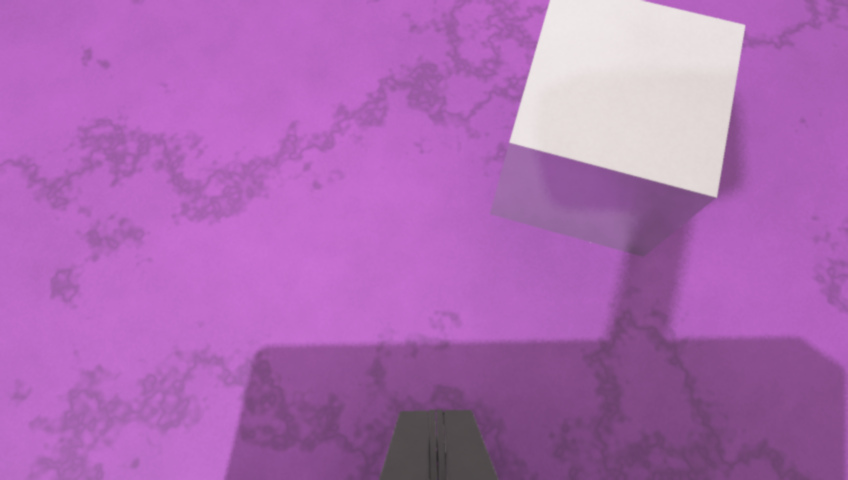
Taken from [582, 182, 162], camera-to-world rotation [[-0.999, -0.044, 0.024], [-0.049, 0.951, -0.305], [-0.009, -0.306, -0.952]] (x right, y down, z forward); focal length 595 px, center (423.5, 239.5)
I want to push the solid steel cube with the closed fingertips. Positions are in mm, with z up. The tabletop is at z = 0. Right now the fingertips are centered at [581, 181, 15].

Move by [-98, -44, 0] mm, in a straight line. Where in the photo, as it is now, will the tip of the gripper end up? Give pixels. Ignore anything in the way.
[827, 265]

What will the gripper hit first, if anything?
Nothing

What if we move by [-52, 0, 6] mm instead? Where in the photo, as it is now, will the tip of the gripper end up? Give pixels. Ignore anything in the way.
[668, 439]

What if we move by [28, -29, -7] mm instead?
[334, 306]
